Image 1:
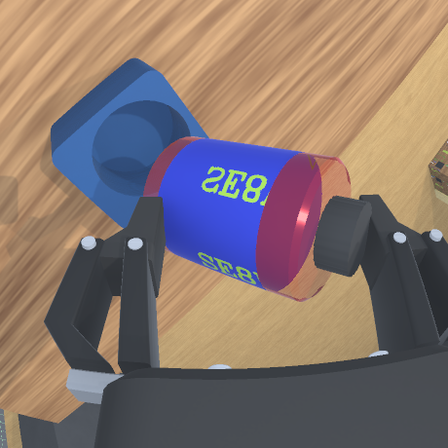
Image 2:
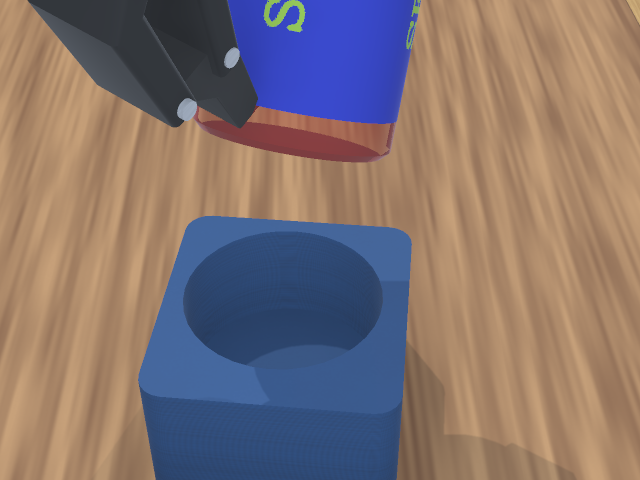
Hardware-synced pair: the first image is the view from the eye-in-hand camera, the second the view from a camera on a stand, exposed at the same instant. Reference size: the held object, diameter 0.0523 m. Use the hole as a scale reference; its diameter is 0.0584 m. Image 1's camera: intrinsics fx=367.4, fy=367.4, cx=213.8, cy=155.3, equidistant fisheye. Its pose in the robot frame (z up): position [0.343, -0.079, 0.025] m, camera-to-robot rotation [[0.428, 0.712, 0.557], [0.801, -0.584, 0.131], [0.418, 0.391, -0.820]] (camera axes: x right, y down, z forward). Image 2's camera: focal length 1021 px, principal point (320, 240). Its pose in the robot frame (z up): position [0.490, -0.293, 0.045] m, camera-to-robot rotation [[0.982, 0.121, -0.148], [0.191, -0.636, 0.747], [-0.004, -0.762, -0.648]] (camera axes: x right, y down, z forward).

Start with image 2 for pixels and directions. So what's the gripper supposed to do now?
Swing the held object's tail end 12° to the left and 26° nearer to the camera, pivoting on its leading end. Move the held object 4 mm to the left and 3 mm nearer to the camera. Then guide it straight in.
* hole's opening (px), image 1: (143, 150)
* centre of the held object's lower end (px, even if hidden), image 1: (183, 194)
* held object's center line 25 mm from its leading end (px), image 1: (229, 206)
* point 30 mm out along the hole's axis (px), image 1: (158, 173)
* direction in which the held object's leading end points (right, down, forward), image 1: [-0.78, -0.14, 0.61]
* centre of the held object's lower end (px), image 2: (291, 140)
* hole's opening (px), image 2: (283, 295)
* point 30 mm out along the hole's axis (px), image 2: (280, 215)
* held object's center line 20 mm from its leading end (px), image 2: (304, 64)
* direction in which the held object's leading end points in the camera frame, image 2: [-0.18, 0.96, 0.23]
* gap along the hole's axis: 53 mm
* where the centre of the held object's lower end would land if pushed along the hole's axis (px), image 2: (294, 287)
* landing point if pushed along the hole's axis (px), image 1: (151, 149)
